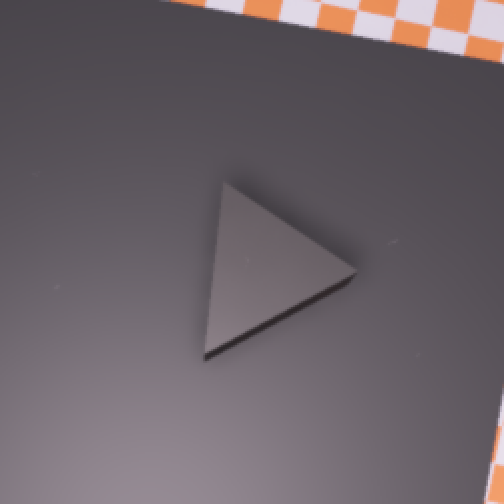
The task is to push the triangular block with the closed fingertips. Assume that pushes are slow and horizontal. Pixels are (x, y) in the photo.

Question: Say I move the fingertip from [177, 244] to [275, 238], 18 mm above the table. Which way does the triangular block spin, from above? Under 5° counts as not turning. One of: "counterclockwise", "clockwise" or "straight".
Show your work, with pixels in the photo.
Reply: In the photo, it goes mostly right.
The center of mass is at [260, 276].
The push's line passes above the center of mass.
Pushing right, above the center of mass, turns it clockwise.
Answer: clockwise
